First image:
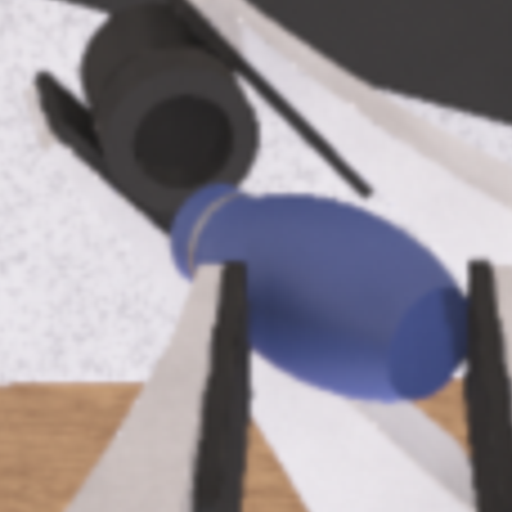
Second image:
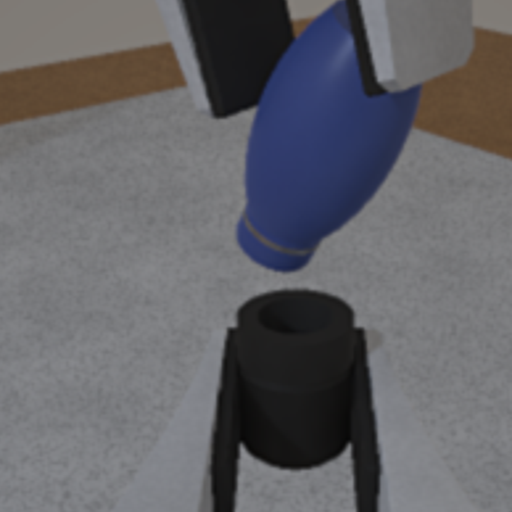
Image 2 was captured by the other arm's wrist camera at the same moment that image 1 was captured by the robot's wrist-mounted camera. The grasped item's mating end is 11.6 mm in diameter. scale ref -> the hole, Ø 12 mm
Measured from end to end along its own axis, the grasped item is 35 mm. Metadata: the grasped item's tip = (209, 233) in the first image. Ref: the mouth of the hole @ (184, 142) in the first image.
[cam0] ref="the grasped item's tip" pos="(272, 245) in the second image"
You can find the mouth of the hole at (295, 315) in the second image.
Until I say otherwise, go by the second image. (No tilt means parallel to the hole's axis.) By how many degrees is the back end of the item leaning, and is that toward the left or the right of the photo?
22°, toward the right.
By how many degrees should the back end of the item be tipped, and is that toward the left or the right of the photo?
22°, toward the left.
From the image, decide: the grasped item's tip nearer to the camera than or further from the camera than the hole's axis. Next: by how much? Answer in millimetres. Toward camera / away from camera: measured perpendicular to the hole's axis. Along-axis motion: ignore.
3.9 mm nearer
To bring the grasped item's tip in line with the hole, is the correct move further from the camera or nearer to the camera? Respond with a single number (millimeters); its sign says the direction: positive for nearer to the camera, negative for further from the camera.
-3.9
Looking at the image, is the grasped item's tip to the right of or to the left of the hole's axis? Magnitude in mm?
3.3 mm left
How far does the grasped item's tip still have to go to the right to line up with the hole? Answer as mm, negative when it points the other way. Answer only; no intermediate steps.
3.3
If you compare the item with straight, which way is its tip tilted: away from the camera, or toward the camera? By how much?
Away from the camera, 16 degrees
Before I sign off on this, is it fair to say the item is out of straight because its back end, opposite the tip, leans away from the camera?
No
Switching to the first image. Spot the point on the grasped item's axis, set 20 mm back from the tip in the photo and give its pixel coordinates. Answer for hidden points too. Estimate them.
(329, 293)
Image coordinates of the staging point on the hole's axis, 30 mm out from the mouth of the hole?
(240, 263)
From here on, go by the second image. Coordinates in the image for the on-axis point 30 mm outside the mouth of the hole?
(295, 121)
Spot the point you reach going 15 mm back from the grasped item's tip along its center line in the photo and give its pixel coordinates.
(313, 162)
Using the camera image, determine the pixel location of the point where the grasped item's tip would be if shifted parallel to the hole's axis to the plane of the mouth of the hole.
(274, 327)
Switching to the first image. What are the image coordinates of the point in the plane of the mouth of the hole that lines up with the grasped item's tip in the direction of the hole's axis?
(186, 181)
